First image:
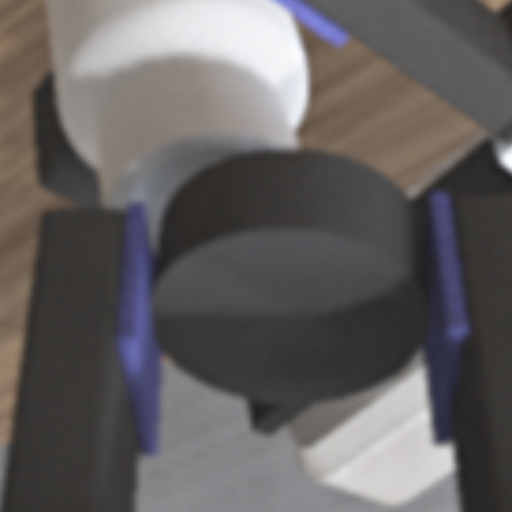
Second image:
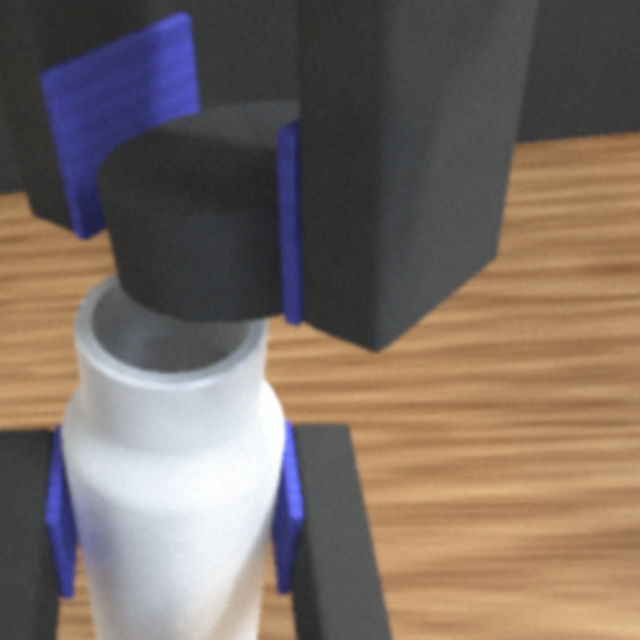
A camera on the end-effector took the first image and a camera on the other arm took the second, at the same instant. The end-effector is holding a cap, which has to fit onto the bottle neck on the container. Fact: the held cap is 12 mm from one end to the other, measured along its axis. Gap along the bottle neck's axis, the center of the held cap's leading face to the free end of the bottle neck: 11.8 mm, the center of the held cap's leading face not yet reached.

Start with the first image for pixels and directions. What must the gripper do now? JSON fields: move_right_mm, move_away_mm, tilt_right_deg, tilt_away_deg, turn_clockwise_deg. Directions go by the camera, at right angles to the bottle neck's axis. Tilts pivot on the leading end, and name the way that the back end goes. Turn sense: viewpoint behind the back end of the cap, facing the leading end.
{"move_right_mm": -8.8, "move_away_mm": 3.8, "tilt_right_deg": 13, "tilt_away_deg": 2, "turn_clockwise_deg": 0}
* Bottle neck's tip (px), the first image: [209, 209]
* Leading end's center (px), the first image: [291, 242]
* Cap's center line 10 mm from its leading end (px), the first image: [289, 308]
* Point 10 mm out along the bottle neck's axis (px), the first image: [222, 268]
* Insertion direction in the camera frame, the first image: [-0.20, -0.77, 0.60]
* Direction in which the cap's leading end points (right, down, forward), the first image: [0.02, -0.78, 0.63]
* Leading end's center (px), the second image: [246, 254]
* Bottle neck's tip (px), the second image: [170, 317]
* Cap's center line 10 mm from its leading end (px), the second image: [237, 172]
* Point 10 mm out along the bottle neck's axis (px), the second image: [169, 255]
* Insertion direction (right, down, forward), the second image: [0.01, 0.62, 0.78]
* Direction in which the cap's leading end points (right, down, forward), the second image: [0.15, 0.73, 0.66]
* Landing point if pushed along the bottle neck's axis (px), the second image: [241, 329]
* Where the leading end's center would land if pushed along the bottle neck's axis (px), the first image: [272, 172]
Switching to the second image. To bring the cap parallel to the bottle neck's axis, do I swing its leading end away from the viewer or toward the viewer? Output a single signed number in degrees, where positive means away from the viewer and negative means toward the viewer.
9
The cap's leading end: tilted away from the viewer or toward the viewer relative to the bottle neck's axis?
Toward
